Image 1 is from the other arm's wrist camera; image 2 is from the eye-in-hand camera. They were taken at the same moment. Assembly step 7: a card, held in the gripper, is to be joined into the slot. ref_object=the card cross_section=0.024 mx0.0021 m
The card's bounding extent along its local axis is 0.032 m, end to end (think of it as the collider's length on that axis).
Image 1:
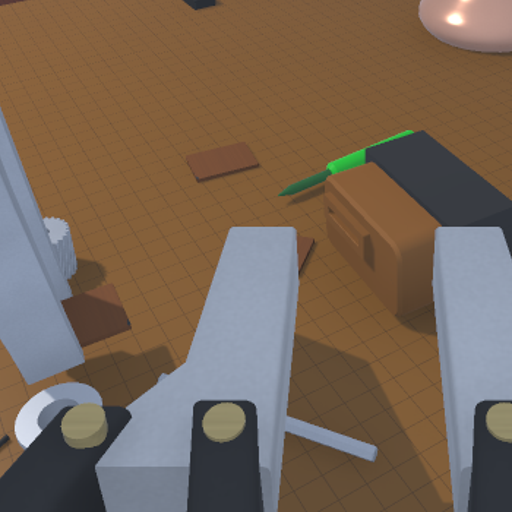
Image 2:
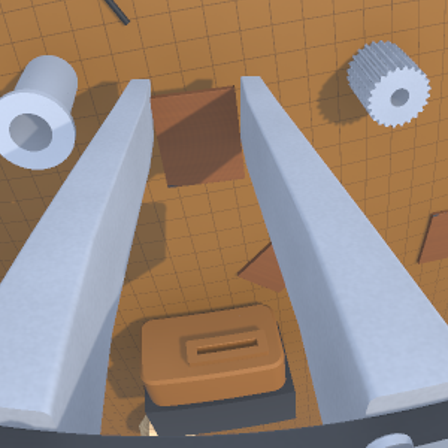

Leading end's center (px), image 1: (122, 305)
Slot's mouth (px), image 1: (342, 226)
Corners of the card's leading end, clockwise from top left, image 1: (112, 282), (131, 324), (131, 329), (113, 286)
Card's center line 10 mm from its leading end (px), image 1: (94, 315)
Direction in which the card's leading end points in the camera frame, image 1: [0.87, -0.24, 0.44]
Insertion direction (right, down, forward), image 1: [0.87, -0.24, 0.44]
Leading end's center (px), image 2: (206, 181)
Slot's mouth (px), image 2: (226, 346)
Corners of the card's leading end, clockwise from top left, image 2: (168, 184), (244, 174), (245, 178), (167, 188)
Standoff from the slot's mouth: 89.4 mm
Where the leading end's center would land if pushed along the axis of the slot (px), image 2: (234, 340)
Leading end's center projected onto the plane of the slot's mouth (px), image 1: (338, 226)

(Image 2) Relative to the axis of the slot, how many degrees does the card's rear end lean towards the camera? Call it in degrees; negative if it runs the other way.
0

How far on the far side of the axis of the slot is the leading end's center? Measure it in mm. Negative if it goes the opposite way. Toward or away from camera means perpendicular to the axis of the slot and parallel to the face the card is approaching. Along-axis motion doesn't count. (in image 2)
2.3

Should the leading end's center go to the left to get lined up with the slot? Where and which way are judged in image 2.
Yes

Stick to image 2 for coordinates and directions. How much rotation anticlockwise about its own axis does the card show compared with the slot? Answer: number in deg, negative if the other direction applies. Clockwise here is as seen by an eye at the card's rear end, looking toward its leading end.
-3

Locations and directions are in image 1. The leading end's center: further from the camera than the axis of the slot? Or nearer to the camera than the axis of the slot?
Further

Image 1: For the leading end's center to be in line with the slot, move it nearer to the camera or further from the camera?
Nearer
